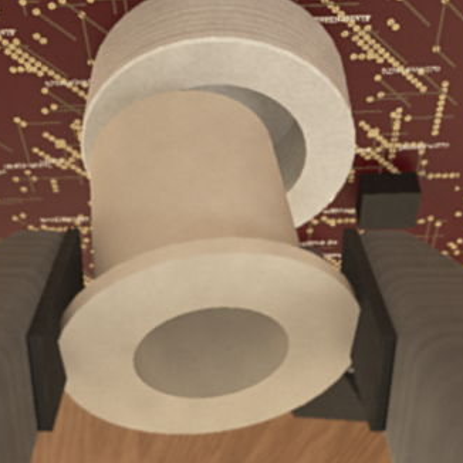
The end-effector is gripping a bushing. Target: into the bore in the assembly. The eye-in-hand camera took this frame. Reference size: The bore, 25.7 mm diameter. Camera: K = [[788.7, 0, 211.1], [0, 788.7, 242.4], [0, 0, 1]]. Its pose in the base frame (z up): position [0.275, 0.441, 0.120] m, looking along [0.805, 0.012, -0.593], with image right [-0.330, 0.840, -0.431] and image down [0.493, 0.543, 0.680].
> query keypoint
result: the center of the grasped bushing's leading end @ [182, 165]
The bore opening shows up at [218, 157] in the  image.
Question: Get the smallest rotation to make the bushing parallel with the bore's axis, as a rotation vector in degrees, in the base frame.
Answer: [7, 3, 0]

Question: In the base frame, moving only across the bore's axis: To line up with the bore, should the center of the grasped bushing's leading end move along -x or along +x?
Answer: +x

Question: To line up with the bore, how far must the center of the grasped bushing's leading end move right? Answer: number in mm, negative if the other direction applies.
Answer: 5.0

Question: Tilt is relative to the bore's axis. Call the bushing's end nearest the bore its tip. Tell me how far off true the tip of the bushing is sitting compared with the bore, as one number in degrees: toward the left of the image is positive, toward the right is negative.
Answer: 8°

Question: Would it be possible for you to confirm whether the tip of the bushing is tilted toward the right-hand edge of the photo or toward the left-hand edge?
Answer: It is tilted toward the left-hand edge.

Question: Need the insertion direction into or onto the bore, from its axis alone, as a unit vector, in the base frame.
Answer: [0.18, -0.39, -0.90]

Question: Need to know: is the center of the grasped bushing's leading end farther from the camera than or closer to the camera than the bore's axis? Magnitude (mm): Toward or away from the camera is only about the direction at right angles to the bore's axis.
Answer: Closer, 2.6 mm
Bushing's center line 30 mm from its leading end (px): [209, 342]
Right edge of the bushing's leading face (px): [272, 159]
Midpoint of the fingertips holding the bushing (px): [211, 268]
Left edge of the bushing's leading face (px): [90, 171]
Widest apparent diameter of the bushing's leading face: 183 px
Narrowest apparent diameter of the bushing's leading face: 136 px
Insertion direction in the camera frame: [0.00, -0.74, 0.67]
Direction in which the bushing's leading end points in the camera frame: [-0.13, -0.73, 0.67]
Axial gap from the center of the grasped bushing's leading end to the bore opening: 4.8 mm
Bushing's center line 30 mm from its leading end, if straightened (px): [174, 344]
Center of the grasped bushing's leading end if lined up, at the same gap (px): [218, 179]
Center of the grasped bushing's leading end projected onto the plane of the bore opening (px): [183, 142]
